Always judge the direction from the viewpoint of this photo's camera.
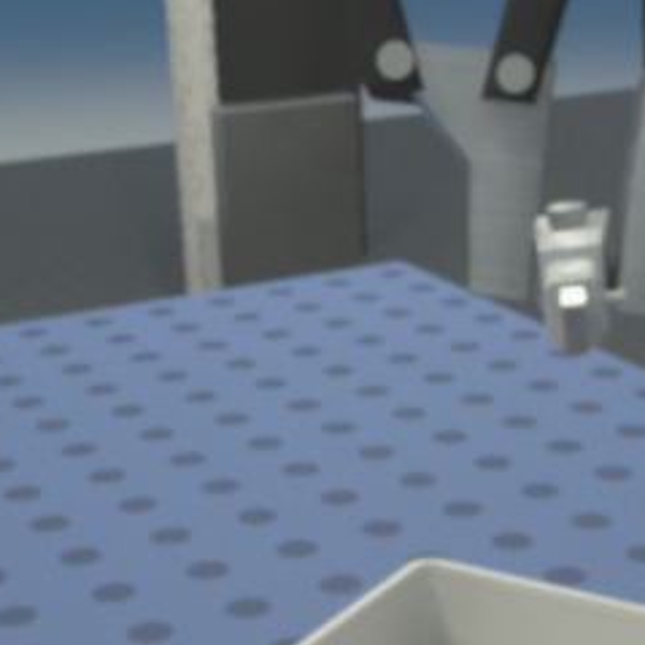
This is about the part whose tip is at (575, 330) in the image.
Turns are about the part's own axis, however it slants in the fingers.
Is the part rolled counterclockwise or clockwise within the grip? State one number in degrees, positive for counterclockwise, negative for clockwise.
14

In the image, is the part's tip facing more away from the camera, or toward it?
toward

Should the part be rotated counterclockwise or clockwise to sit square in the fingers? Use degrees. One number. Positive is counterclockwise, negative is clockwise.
-14
